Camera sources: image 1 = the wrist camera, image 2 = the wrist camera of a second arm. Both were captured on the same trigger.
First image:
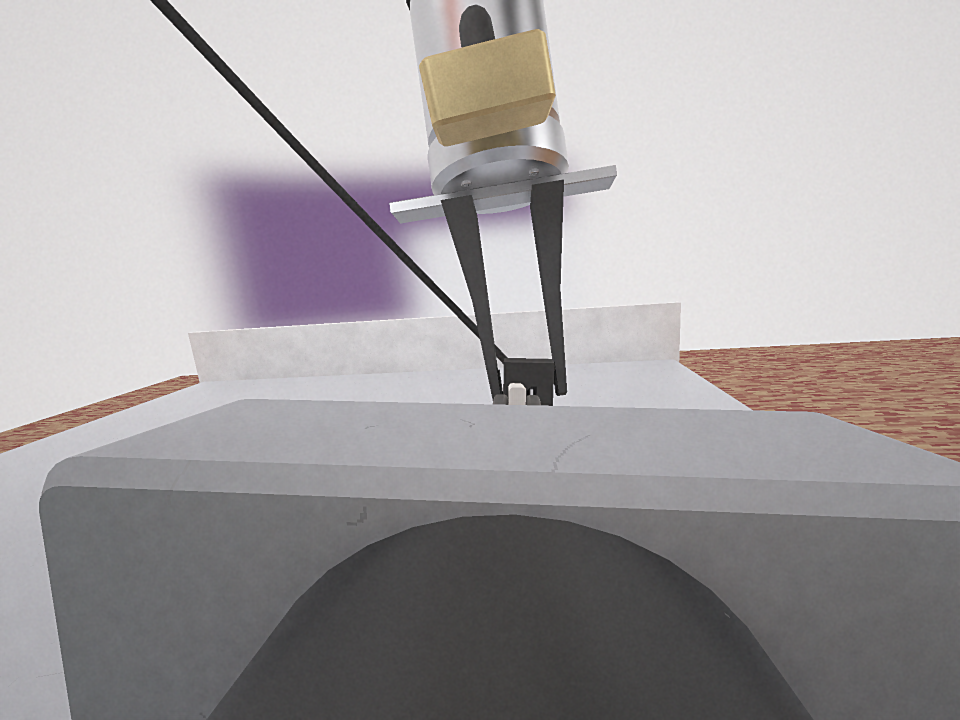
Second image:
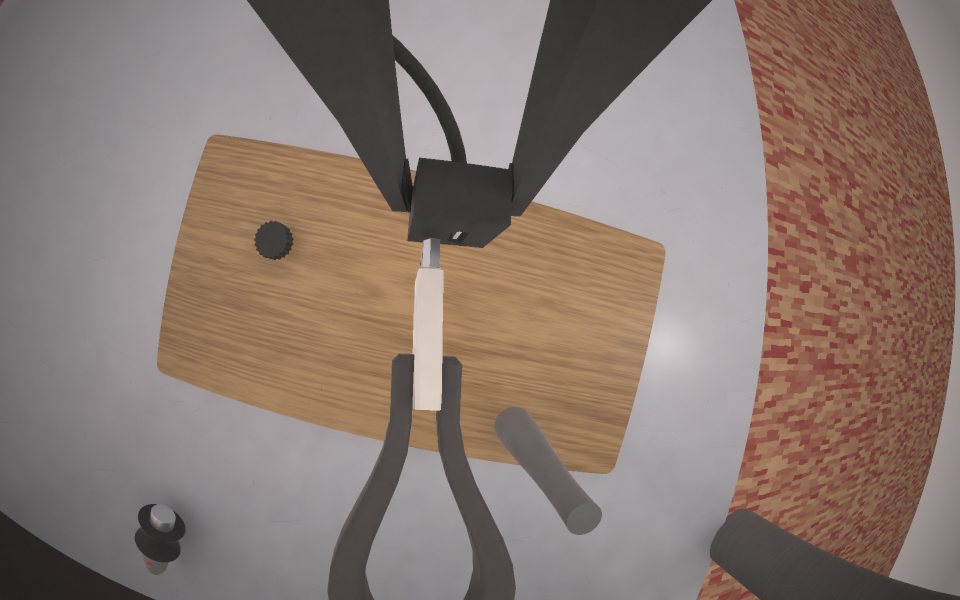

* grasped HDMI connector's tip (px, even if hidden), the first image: [515, 399]
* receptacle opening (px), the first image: [531, 400]
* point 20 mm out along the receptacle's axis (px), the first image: [533, 410]
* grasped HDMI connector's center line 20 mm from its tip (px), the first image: [516, 402]
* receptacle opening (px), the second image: [457, 237]
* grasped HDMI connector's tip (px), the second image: [429, 246]
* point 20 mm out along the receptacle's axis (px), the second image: [453, 303]
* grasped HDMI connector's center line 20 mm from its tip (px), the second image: [427, 313]
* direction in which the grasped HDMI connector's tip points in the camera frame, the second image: [0.00, -0.97, 0.24]
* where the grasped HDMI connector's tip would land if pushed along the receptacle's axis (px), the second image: [430, 233]
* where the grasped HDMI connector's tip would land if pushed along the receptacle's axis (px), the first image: [515, 397]

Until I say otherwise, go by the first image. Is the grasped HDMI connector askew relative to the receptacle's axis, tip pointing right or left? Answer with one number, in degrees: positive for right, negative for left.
-1

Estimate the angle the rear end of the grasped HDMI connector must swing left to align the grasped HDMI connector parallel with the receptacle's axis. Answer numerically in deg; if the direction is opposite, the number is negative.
1

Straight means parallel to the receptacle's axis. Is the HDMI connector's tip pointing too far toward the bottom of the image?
Yes

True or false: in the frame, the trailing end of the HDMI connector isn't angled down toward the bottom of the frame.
True

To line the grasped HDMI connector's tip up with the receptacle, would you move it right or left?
right

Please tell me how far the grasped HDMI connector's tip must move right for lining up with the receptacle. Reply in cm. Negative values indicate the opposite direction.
0.82
